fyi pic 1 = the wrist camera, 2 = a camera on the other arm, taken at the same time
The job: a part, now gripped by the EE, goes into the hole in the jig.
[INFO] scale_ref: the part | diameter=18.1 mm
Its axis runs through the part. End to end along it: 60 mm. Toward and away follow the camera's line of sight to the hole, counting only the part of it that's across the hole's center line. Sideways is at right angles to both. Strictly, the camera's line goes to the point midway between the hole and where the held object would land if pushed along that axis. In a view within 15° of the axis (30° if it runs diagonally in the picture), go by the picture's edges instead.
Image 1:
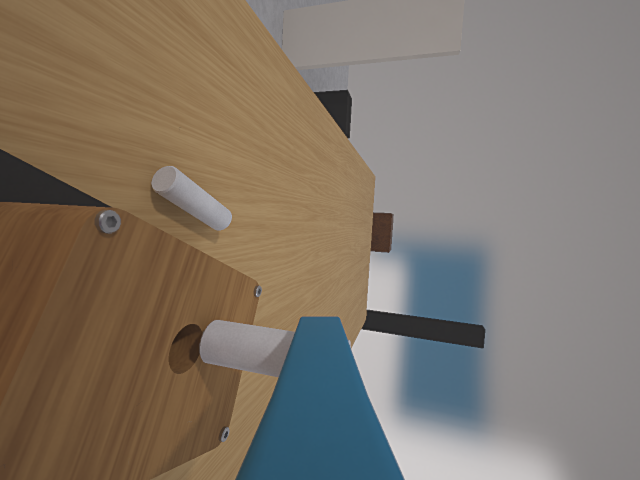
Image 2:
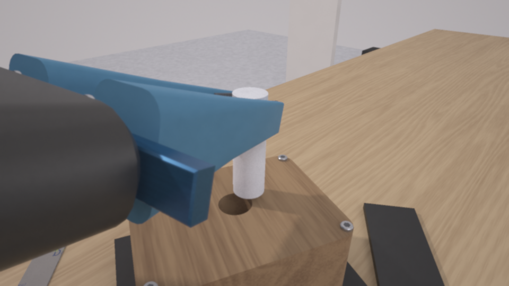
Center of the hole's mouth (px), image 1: (187, 348)
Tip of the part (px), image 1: (211, 340)
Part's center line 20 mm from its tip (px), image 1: (252, 348)
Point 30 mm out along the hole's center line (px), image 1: (252, 362)
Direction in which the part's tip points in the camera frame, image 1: [-0.96, -0.07, 0.26]
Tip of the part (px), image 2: (248, 190)
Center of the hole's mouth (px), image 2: (235, 203)
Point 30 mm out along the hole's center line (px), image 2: (233, 159)
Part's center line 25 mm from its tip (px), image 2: (249, 153)
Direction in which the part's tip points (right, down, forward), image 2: [-0.02, 0.89, 0.46]
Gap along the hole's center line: 3.7 mm
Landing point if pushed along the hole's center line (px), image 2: (248, 195)
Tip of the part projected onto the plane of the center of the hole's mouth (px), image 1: (204, 339)
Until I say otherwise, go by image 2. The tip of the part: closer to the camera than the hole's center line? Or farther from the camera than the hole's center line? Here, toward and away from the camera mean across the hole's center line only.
Farther
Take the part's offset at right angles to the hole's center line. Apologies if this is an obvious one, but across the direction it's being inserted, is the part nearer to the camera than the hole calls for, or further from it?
further
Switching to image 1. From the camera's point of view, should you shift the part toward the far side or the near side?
The near side
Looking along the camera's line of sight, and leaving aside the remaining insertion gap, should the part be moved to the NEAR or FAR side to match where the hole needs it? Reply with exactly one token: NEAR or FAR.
NEAR
